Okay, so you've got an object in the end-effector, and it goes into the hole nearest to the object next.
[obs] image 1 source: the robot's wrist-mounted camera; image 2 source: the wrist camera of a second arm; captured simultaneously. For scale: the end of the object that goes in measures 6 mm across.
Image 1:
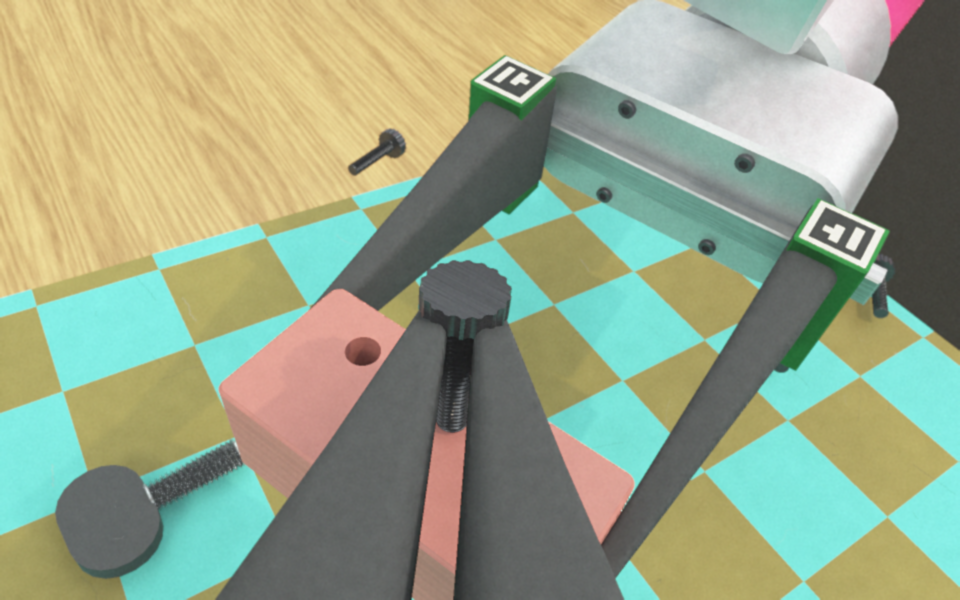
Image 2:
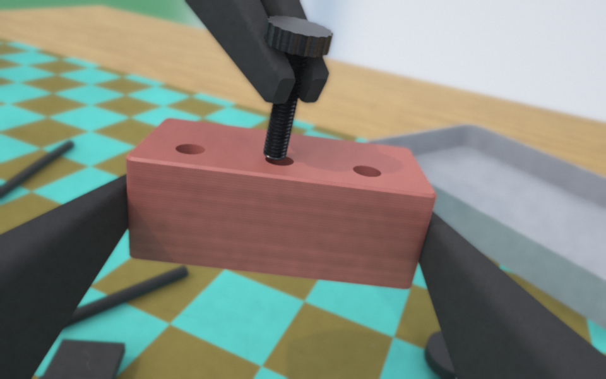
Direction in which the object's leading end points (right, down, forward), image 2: [-0.21, 0.82, 0.53]
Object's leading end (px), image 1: [451, 421]
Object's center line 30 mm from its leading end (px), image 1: [465, 295]
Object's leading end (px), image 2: [274, 154]
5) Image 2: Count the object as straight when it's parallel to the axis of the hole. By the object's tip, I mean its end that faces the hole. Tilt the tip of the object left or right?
Right
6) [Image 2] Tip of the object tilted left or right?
Left
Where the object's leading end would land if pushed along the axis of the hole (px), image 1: [451, 422]
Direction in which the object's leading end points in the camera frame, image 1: [-0.10, 0.76, 0.64]
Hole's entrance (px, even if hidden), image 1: [451, 411]
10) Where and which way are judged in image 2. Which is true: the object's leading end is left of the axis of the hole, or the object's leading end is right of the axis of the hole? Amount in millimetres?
Left, 1 mm
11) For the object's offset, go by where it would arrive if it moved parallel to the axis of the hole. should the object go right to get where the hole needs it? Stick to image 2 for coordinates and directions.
yes
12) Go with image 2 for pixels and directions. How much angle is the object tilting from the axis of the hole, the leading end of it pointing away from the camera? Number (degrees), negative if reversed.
8
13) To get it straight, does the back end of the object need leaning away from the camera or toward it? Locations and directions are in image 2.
Away from the camera
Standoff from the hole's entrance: 1 mm
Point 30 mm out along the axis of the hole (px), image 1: [462, 306]
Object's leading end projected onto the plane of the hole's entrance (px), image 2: [274, 156]
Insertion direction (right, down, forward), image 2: [-0.13, 0.90, 0.41]
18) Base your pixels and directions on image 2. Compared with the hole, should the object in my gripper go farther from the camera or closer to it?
It should go closer to the camera.
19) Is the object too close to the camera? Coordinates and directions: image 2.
No.
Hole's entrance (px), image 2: [279, 160]
